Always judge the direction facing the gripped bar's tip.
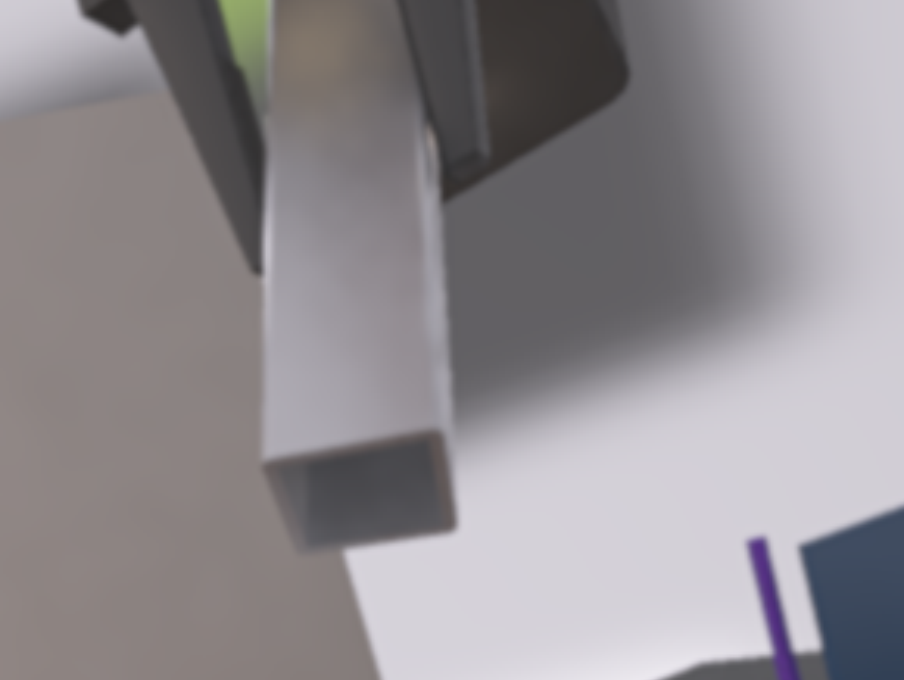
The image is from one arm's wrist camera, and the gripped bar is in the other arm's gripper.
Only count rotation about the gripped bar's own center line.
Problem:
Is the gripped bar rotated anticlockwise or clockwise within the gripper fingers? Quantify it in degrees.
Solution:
Clockwise, 18°
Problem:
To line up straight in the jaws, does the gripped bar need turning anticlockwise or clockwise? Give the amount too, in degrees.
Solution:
Anticlockwise, 18°
